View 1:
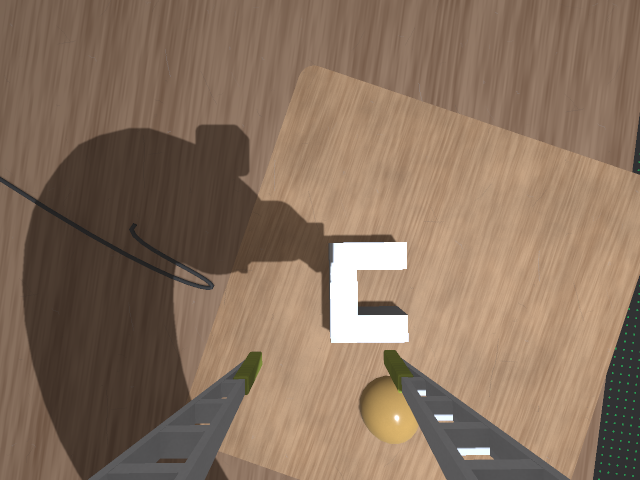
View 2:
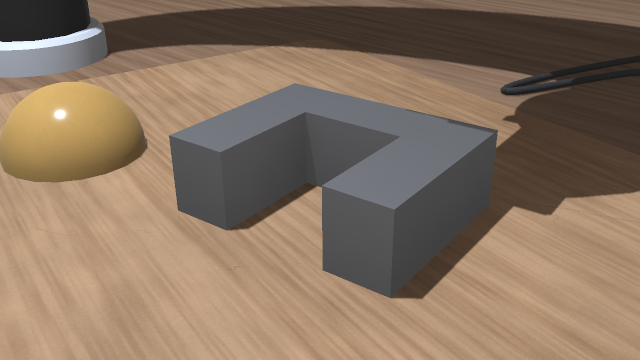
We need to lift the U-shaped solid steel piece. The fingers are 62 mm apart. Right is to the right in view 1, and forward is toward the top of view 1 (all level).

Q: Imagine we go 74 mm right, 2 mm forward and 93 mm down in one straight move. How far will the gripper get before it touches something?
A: All the way
